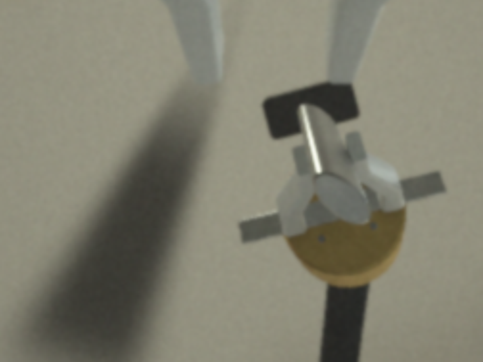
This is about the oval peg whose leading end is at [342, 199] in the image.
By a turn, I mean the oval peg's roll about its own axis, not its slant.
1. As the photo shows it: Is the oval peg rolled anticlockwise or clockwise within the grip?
Anticlockwise
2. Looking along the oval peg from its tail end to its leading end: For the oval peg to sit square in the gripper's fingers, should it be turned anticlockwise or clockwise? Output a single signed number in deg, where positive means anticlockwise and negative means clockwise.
+31
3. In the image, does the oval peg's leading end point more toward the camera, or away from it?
Toward
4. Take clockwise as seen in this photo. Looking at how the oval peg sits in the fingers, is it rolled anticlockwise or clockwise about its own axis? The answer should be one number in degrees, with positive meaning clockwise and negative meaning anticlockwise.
-31
